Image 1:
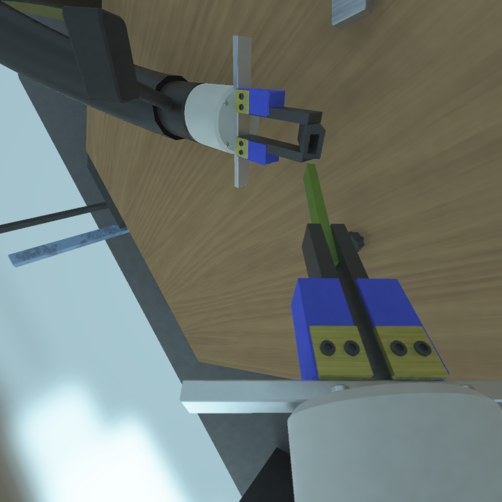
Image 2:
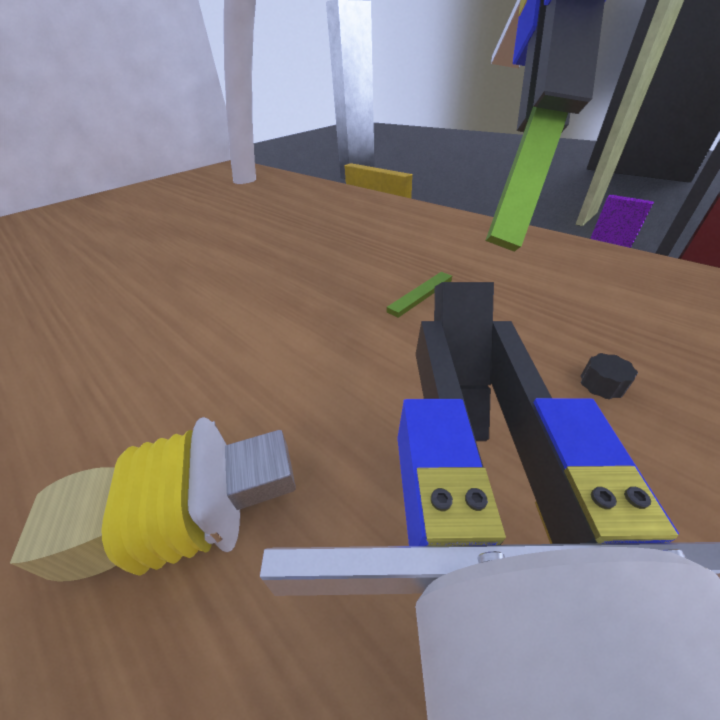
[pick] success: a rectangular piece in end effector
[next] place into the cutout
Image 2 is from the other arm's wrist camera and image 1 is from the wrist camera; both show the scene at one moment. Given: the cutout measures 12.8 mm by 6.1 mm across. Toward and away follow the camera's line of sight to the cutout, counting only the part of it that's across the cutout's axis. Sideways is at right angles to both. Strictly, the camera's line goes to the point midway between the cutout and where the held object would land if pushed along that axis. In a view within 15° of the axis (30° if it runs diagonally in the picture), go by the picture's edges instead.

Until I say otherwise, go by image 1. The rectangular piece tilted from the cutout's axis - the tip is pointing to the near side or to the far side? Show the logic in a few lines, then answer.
Tip at [308, 171]
30 mm back along its center line: [315, 202]
If it were straight, that would be at [313, 187]
The difference has a component of 16.2 px to the far side
At about 1.51 px/mm, that's 16.2 / 1.51 = 10.7 mm
Its rear end leans asin(10.7 / 30) = 21° that way, so its tip points to the near side
Answer: Near side
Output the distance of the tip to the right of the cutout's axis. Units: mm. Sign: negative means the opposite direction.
-9.1
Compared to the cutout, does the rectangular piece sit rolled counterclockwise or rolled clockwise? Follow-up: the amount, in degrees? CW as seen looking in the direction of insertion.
1° clockwise
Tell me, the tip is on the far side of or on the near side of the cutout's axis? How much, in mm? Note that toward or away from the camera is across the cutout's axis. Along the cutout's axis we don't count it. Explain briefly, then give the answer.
Image 1: tip at [308, 171], cutout at [313, 144]
Image 2: tip at [502, 243], cutout at [463, 284]
Let g be the gap along the axis, d the offset away from image 1's camera, and s the offset to the right in image 1
s ≈ -9.1 mm
In image 1 it looks 13.6 mm out along the axis: 0.25 g + 0.96 d + 0.09 s = 13.6
In image 2 it looks 14.6 mm out along the axis: 0.99 g - 0.1 d - 0.09 s = 14.6
Solving: g = 15.0 mm, d = 11.1 mm
Answer: 11.1 mm to the far side
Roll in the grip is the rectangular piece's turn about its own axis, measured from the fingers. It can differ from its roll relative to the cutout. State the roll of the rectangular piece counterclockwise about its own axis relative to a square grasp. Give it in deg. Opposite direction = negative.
0
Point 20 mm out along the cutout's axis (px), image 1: [317, 151]
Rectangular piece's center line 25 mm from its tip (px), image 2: [524, 183]
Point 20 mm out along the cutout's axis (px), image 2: [464, 231]
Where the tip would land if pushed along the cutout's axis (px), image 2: [501, 283]
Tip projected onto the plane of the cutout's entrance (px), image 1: [306, 164]
